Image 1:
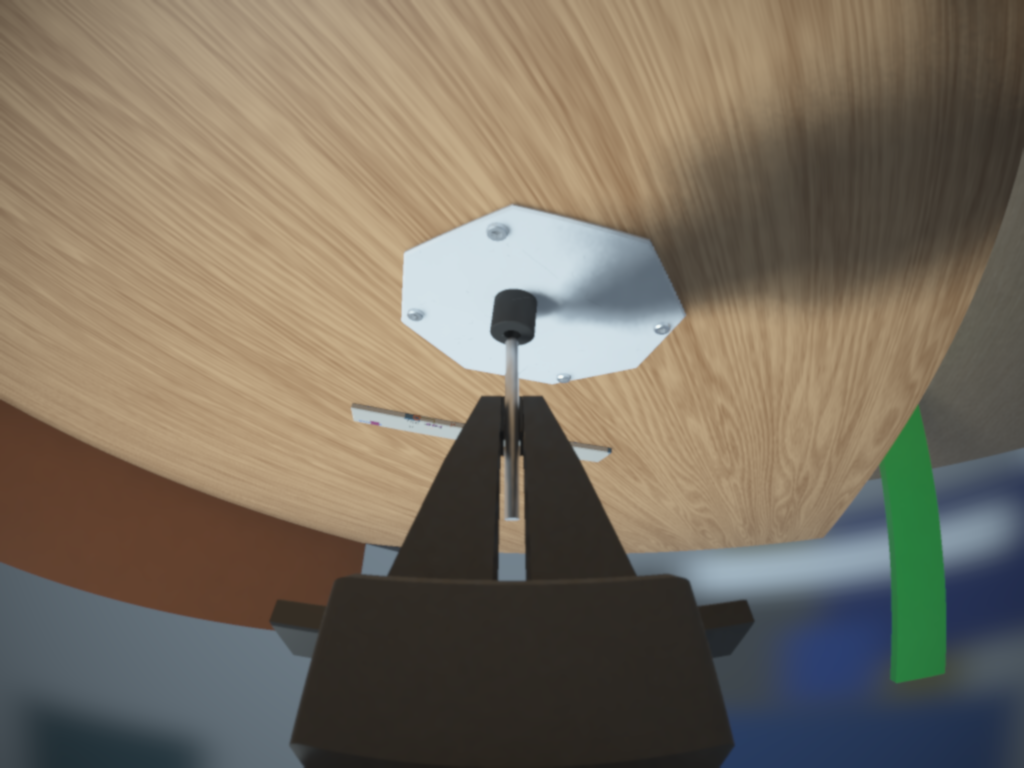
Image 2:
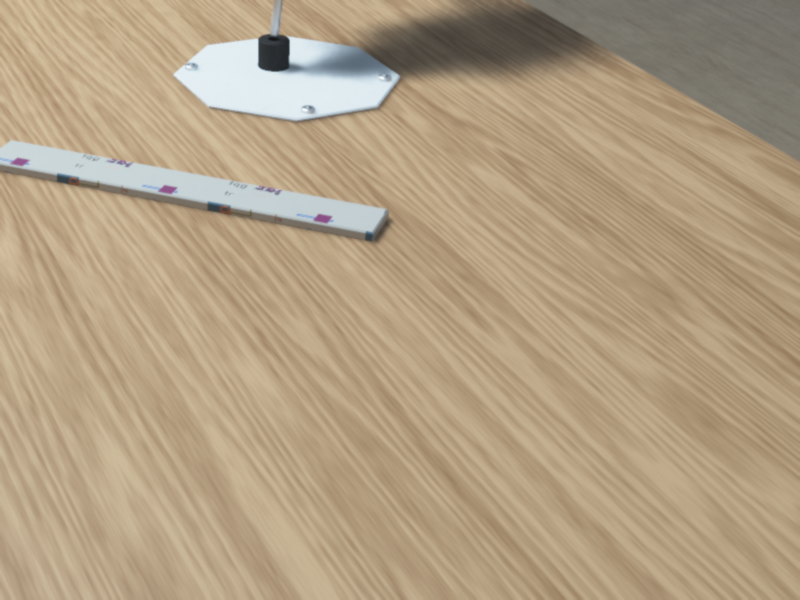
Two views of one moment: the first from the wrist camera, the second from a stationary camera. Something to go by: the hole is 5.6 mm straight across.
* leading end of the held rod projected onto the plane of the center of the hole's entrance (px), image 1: (512, 335)
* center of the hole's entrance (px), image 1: (512, 334)
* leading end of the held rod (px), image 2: (274, 37)
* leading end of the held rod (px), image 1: (511, 338)
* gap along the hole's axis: 1 mm

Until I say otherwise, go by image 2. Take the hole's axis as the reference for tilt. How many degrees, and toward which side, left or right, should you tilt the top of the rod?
5 degrees, left

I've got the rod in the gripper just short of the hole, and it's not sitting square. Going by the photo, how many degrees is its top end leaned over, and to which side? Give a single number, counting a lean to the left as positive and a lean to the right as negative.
-5°

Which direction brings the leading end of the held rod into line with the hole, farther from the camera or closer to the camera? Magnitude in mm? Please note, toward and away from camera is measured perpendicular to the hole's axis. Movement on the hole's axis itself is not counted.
farther, 1 mm
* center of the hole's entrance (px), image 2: (274, 38)
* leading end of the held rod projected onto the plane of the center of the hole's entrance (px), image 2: (273, 39)
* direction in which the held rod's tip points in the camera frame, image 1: [0.00, -0.89, 0.45]
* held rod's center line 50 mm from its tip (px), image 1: (511, 493)
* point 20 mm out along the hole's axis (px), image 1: (506, 391)

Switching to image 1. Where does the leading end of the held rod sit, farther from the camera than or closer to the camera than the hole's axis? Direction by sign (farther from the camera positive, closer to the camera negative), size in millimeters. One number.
1

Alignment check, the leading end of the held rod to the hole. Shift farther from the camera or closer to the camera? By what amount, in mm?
closer, 1 mm
